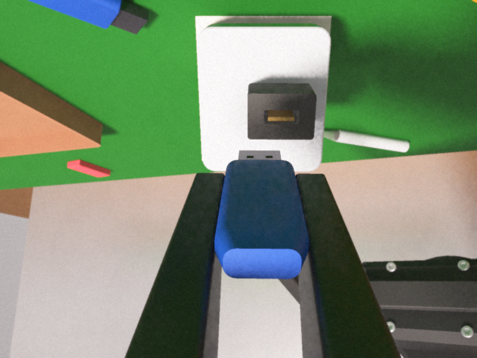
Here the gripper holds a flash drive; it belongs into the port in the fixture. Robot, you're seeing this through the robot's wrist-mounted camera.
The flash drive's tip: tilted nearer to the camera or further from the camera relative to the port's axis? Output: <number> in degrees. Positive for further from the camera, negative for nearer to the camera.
0
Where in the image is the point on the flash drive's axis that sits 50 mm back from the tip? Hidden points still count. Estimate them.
[261, 254]
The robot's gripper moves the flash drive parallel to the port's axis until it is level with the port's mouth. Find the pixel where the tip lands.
[258, 122]
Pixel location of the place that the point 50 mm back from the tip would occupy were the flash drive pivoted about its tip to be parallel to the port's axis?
[261, 254]
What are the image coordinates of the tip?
[259, 157]
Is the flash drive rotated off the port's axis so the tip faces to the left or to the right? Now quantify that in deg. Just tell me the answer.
0°
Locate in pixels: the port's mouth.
[281, 117]
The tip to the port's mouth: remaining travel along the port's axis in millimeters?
35.0 mm
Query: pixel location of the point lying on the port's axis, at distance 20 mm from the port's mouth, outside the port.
[284, 134]
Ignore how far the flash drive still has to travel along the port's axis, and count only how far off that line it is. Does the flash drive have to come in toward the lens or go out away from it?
in
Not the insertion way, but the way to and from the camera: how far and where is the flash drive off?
1.1 mm too far from the camera
